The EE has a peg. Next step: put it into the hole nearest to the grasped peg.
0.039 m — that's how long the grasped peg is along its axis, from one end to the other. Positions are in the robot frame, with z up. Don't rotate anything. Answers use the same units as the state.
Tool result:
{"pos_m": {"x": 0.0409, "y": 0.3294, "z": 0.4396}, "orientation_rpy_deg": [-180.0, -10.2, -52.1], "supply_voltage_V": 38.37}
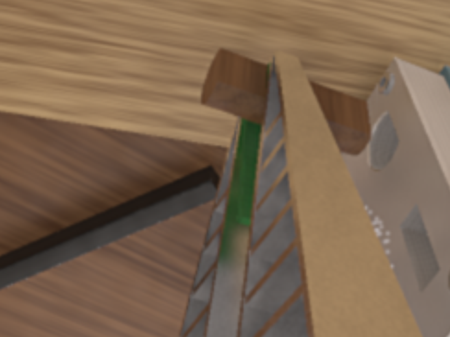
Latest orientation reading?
[-180.0, -10.2, -52.1]
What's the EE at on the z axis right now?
0.4396
